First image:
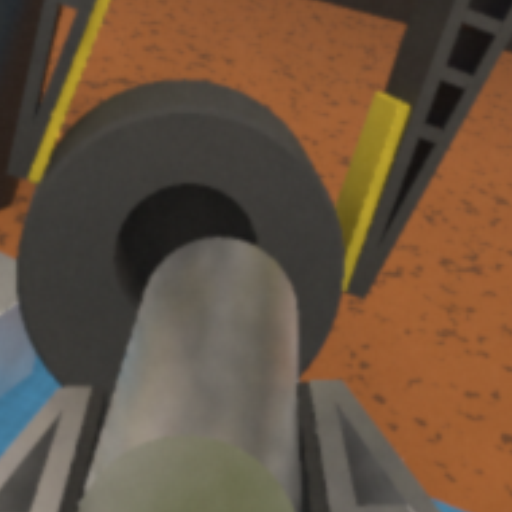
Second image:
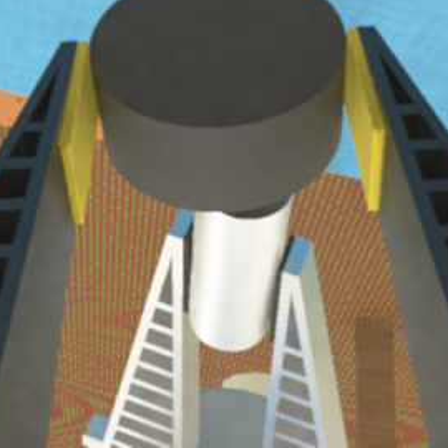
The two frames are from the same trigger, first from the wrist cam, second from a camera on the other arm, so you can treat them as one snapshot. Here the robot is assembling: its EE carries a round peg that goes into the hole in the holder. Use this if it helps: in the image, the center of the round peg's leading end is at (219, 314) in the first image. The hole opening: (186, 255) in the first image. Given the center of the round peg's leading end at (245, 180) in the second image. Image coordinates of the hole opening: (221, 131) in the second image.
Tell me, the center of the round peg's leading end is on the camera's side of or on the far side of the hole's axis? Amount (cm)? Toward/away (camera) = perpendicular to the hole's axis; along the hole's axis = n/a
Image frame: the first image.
far side, 0.30 cm
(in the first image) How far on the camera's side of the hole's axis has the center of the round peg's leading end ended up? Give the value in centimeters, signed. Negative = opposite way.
-0.30
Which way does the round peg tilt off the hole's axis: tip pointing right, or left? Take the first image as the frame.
right
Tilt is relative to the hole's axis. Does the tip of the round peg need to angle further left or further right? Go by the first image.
Further left
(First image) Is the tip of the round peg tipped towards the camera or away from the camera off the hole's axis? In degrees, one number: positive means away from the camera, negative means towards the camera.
-0.5
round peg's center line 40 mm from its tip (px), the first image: (193, 495)
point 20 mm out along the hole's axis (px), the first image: (192, 311)
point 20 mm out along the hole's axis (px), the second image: (225, 204)
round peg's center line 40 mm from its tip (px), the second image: (232, 293)
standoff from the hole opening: 1.44 cm
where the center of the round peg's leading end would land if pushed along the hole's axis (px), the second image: (243, 126)
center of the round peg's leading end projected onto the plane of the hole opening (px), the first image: (212, 274)
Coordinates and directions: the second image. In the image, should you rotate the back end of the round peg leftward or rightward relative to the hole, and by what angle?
Rightward, 5.9°
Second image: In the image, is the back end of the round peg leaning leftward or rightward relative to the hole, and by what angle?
Leftward, 5.9°
